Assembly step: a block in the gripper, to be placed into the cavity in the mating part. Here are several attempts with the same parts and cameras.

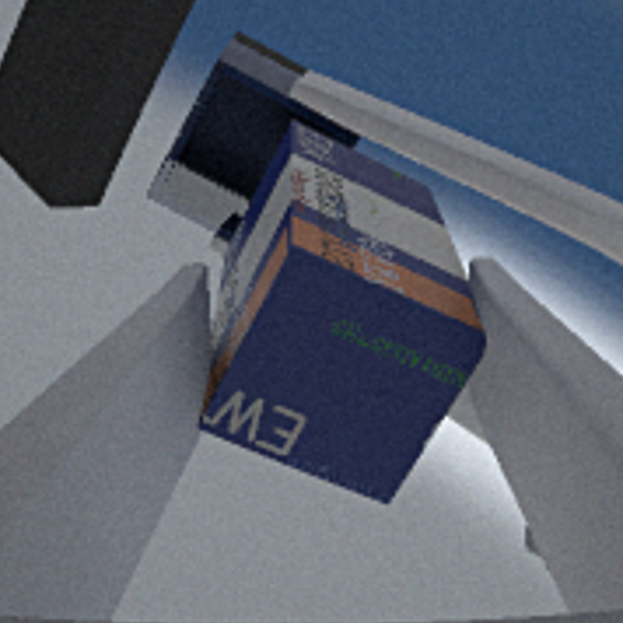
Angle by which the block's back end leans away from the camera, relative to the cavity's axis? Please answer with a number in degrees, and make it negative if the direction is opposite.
0.3

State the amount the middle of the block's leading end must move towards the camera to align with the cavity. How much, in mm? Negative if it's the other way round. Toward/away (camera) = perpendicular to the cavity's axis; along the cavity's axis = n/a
2.0

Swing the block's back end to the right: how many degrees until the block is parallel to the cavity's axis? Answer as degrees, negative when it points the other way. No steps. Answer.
-2.3
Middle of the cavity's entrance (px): (251, 167)

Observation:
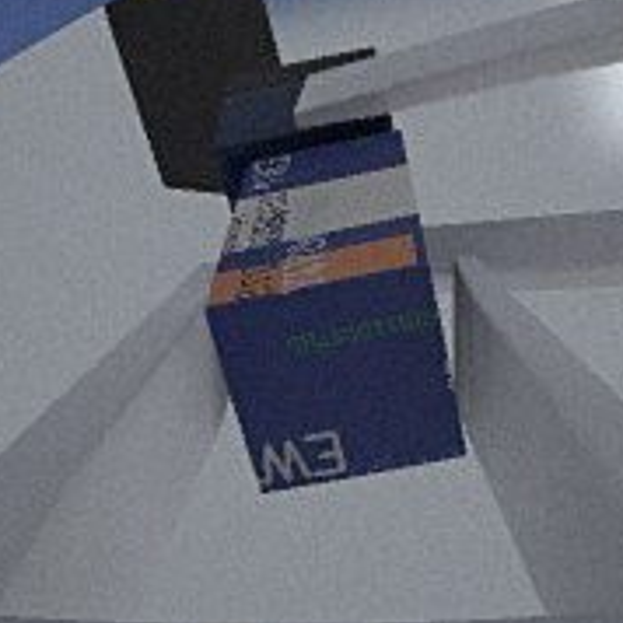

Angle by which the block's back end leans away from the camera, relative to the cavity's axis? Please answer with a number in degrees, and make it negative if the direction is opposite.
-6.9

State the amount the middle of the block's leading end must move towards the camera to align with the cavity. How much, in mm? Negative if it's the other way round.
-0.5

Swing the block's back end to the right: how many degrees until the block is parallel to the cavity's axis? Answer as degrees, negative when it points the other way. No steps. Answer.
2.0
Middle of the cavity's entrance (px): (320, 210)

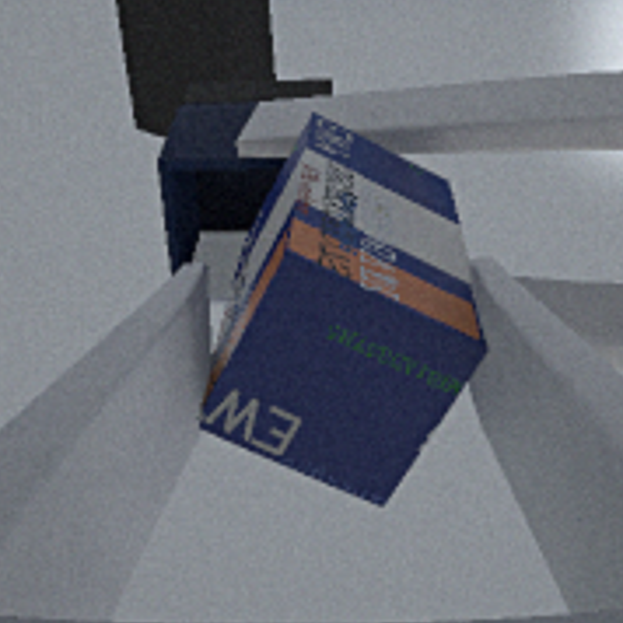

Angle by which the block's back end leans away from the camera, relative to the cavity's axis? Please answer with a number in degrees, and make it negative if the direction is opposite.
-7.4

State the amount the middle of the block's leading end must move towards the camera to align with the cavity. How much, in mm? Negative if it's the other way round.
-14.8

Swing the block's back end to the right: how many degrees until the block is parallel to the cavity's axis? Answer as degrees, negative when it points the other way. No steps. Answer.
1.3
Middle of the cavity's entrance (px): (247, 234)
